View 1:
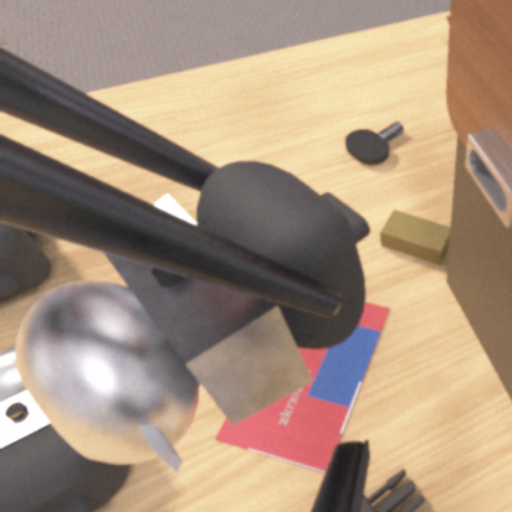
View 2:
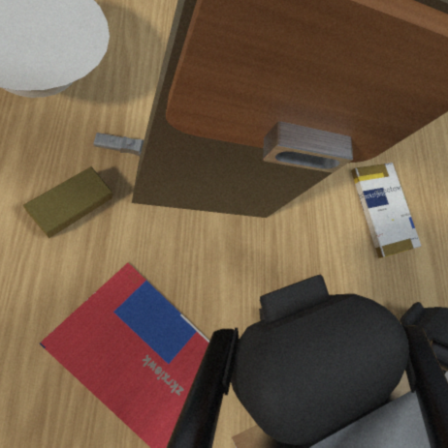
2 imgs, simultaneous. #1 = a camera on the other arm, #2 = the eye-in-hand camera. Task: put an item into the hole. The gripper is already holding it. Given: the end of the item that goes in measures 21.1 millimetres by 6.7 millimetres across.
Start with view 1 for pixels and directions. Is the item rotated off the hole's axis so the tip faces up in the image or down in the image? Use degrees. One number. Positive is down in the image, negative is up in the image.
-16
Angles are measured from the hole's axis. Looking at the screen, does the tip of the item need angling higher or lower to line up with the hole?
Lower
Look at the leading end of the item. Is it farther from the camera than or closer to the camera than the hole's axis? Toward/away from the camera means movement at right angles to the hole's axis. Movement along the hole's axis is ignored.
farther
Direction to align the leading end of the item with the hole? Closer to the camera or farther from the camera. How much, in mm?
closer, 4.8 mm
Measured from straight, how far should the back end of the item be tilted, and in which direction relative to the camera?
13°, away from the camera
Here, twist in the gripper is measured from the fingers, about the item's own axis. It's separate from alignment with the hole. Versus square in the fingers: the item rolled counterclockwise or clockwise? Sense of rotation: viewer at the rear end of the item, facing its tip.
clockwise
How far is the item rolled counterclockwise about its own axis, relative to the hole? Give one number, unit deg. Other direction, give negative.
8
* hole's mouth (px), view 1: (487, 180)
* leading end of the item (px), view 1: (348, 211)
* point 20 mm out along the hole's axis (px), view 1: (427, 199)
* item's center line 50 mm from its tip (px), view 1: (187, 319)
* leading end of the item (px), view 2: (291, 285)
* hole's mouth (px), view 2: (308, 160)
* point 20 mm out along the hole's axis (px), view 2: (308, 215)
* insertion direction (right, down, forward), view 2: [-0.01, -0.92, 0.40]
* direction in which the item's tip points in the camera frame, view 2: [-0.32, -0.92, 0.23]
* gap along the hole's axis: 42.5 mm
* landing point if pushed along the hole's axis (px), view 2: (291, 159)
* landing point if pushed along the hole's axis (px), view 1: (478, 171)
